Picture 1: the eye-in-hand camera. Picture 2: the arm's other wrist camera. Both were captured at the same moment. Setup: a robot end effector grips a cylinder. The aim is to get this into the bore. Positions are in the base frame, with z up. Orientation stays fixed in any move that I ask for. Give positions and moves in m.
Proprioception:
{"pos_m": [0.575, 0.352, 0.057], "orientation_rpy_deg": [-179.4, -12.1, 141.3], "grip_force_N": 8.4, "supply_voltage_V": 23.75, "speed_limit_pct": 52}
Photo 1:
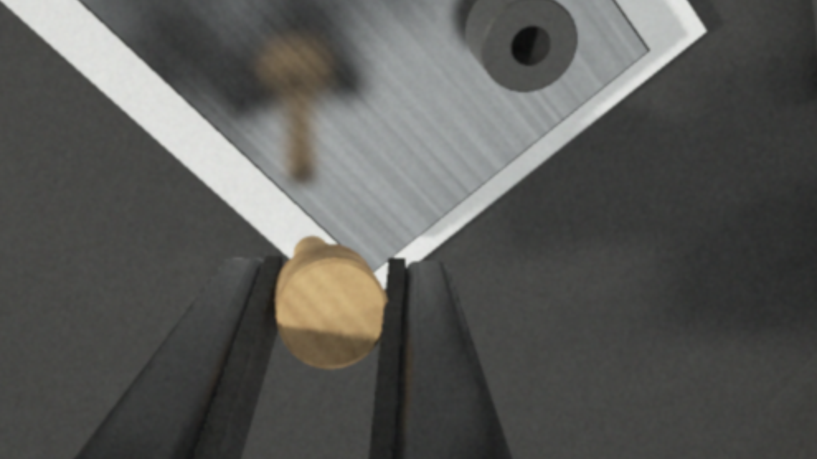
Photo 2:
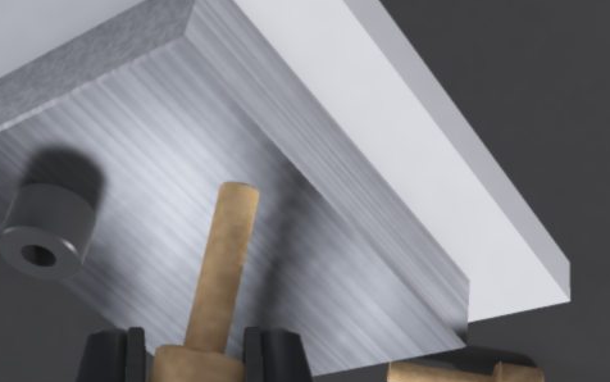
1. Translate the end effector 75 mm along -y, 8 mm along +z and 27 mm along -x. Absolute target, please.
[0.548, 0.277, 0.065]
